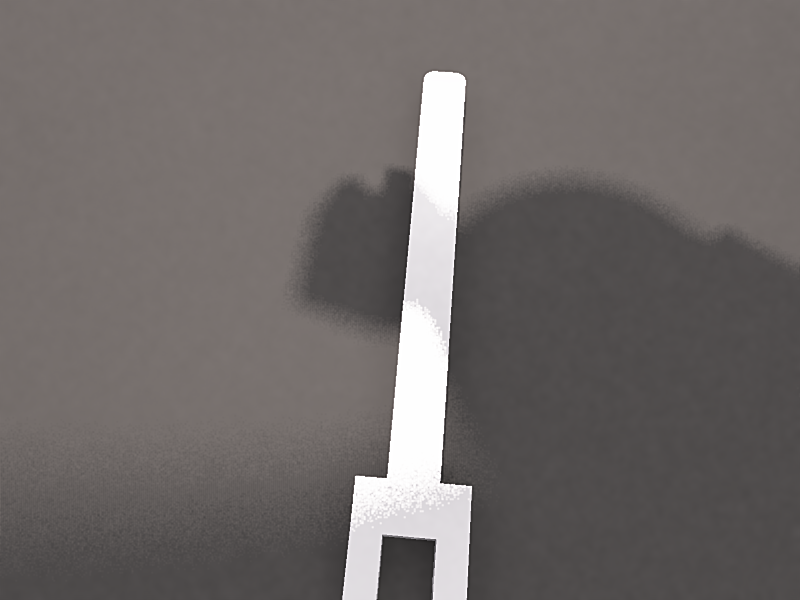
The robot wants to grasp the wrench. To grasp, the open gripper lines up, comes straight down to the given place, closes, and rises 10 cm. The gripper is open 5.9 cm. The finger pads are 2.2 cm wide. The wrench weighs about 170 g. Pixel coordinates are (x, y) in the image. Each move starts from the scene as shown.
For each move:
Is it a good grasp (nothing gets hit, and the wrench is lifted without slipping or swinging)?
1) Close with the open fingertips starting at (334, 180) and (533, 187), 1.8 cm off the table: No
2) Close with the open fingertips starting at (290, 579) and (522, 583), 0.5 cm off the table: Yes
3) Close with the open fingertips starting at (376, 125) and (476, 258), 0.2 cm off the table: No
